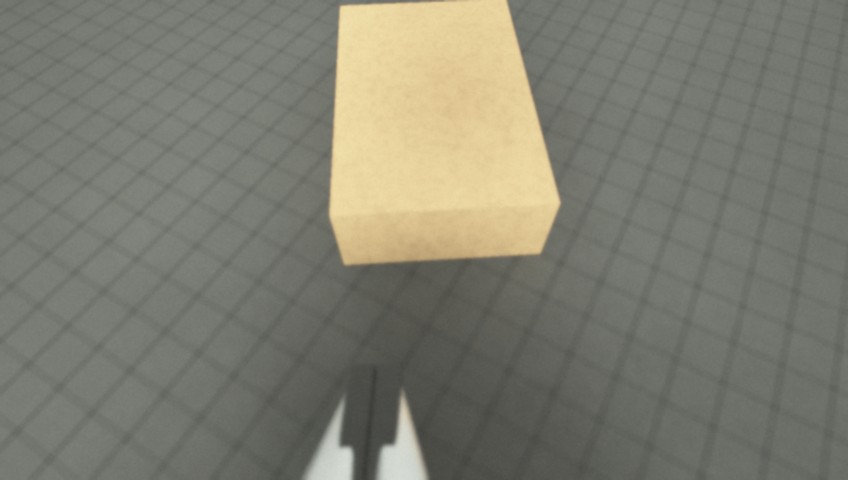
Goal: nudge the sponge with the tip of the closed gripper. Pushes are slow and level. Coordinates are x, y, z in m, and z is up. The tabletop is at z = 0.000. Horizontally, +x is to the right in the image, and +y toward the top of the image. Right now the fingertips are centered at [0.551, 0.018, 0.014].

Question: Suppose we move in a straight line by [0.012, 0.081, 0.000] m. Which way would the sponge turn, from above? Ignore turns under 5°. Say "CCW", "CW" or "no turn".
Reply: no turn

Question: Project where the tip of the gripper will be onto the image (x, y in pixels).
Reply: [428, 133]

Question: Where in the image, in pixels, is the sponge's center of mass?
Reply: [432, 119]
